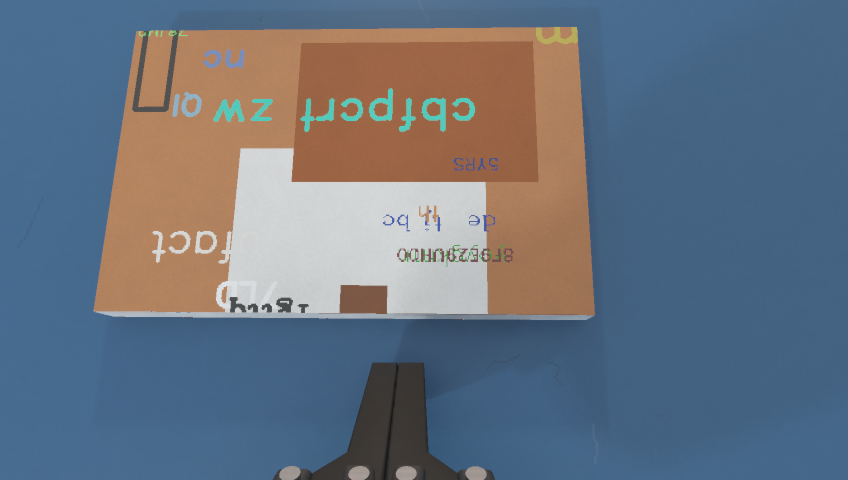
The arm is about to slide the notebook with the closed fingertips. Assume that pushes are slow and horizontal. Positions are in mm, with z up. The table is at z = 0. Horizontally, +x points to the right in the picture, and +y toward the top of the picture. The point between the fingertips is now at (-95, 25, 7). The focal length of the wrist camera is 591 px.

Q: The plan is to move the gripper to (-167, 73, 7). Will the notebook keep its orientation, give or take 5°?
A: No.

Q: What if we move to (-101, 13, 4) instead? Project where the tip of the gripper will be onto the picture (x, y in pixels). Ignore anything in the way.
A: (377, 427)

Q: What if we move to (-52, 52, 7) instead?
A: (537, 298)

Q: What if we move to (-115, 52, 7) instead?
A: (333, 299)

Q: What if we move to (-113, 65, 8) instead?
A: (343, 255)
